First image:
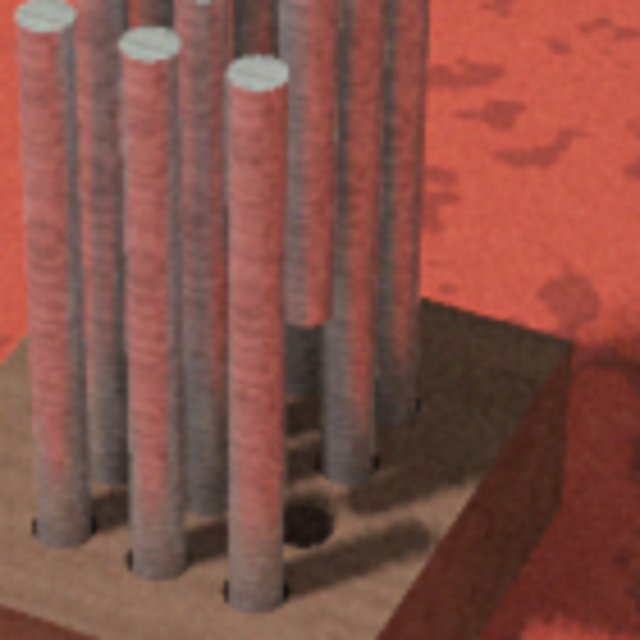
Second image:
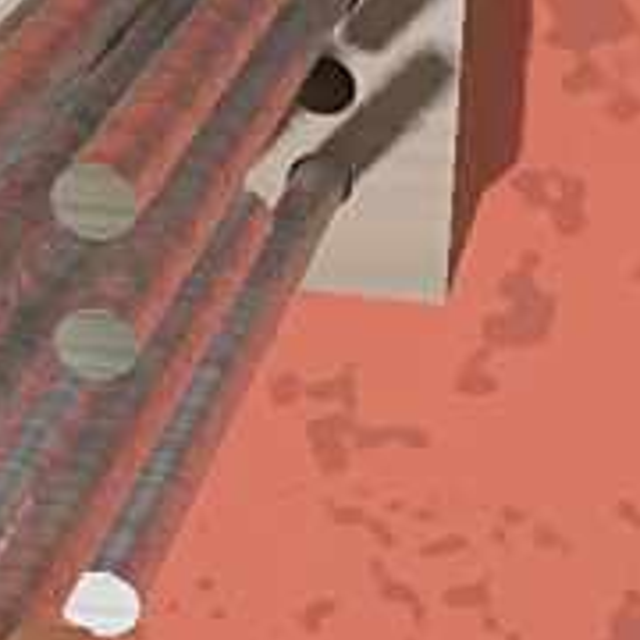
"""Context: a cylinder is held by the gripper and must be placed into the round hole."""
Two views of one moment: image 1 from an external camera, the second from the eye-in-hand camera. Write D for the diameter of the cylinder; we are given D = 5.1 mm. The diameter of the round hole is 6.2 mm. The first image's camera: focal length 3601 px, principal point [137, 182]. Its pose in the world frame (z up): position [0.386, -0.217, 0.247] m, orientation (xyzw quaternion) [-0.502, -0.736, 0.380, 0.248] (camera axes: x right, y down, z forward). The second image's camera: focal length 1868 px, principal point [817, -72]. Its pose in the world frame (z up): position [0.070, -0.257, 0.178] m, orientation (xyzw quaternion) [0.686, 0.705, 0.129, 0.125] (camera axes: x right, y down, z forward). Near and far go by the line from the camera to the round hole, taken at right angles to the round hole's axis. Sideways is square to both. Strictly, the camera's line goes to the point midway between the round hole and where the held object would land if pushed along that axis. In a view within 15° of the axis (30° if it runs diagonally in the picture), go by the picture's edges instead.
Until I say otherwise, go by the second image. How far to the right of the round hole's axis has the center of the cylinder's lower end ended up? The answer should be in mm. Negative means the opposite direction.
-0.5
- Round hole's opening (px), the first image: [302, 526]
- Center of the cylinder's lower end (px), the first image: [305, 308]
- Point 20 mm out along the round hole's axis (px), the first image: [304, 360]
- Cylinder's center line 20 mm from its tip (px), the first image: [307, 127]
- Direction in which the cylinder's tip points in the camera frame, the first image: [0.02, 0.81, 0.59]
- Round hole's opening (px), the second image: [323, 86]
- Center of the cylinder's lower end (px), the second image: [240, 216]
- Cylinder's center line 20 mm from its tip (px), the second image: [157, 359]
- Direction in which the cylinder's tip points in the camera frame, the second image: [0.00, -0.35, 0.94]
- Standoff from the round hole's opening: 25.4 mm
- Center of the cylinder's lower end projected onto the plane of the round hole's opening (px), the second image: [320, 79]
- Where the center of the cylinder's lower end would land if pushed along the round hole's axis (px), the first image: [302, 521]
